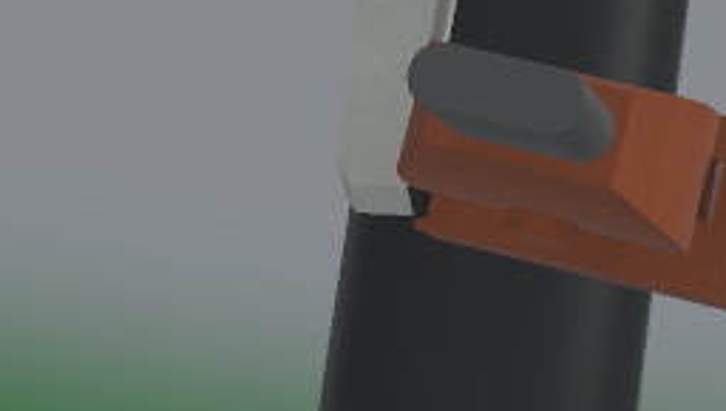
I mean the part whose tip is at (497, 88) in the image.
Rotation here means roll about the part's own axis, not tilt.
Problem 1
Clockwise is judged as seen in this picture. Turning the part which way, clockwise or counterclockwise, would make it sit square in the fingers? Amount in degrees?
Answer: 10° counterclockwise

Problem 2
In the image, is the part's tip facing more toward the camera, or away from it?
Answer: Toward
